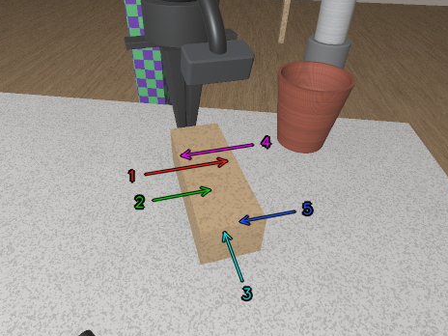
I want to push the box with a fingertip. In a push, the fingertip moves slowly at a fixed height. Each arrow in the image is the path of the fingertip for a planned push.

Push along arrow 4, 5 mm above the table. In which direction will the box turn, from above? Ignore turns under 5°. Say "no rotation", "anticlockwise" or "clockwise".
anticlockwise
